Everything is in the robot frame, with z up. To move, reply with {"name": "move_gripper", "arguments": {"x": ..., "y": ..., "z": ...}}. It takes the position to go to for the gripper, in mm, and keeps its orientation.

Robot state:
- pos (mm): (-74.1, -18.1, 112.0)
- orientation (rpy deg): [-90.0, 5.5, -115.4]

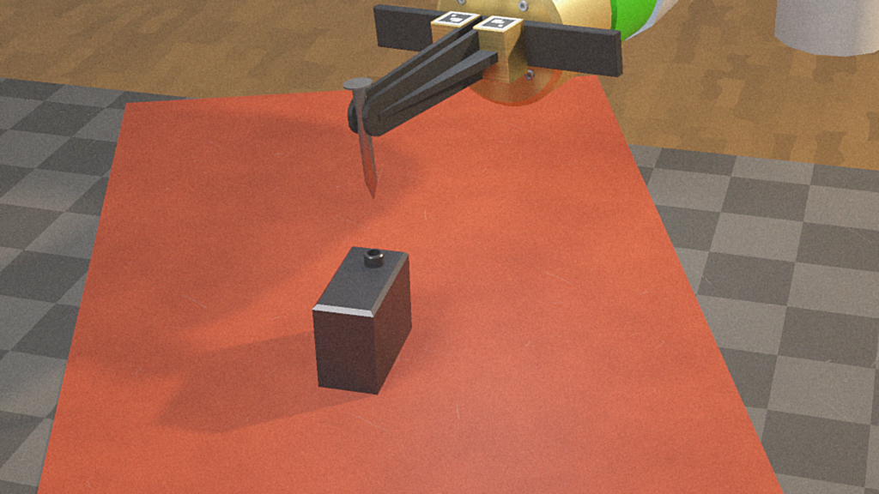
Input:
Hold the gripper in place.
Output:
{"name": "move_gripper", "arguments": {"x": -74.1, "y": -18.1, "z": 112.0}}
